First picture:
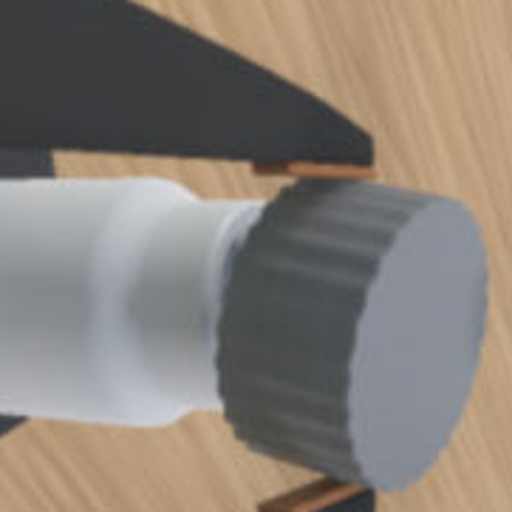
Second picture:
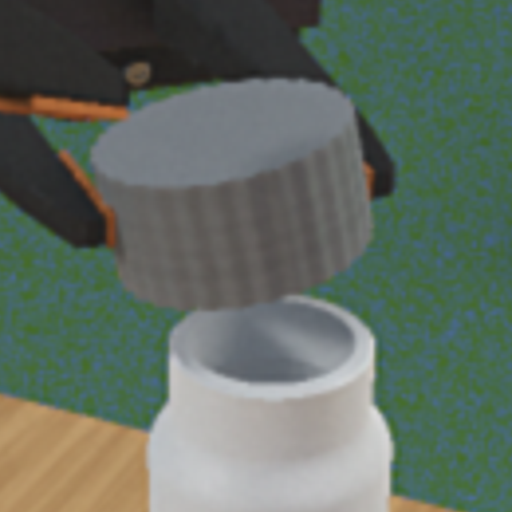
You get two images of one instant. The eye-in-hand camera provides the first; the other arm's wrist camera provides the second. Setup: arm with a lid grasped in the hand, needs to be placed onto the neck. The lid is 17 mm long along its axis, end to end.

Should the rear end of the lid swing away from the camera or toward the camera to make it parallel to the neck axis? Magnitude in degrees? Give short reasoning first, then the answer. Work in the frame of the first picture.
If it were straight, the lid would be seen about 62° from end-on
It's seen about 60° from end-on
Its rear end leans 62 - 60 = 2° toward the camera, so its leading end points away from the camera
Answer: Away, 2°
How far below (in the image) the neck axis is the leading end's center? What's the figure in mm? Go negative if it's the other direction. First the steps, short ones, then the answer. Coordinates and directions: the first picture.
Leading end at [298, 315], neck at [260, 306]
Gap along the axis ≈ 10.1 mm
Pushed straight on, it lands at [227, 313]
Its miss has a component of 7.7 px down in the image
Scale that way ≈ 7.95 px/mm
Offset = 7.7 / 7.95 = 1.0 mm
Answer: 1.0
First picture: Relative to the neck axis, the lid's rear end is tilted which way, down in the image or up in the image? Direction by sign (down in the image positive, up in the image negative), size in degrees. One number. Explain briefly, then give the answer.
Leading end at [298, 315]
10 mm back along its center line: [370, 333]
If it were straight, that would be at [374, 318]
The difference has a component of 15.2 px down in the image
At about 8.55 px/mm, that's 15.2 / 8.55 = 1.8 mm
Its rear end leans asin(1.8 / 10) = 10° that way, so its leading end points up in the image
Answer: 10
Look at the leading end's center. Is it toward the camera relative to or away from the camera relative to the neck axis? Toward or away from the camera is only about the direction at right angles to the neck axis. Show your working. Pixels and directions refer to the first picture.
The first picture: leading end at [298, 315], neck at [260, 306]
The second picture: leading end at [245, 245], neck at [271, 340]
Let g be the gap along the axis, d the offset away from the first picture's camera, and s the offset downward in the first picture
s ≈ 1.0 mm
In the first picture it looks 4.7 mm out along the axis: 0.87 g + 0.49 d = 4.7
In the second picture it looks 12.6 mm out along the axis: 0.87 g - 0.47 d - 0.16 s = 12.6
Solving: g = 10.1 mm, d = -8.4 mm
Answer: Toward
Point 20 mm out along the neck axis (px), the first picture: [401, 311]
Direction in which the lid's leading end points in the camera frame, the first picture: [-0.92, -0.17, 0.35]
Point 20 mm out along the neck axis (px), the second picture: [273, 203]
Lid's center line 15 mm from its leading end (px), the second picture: [224, 144]
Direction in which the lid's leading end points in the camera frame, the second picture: [0.16, 0.90, 0.42]
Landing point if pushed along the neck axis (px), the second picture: [245, 311]
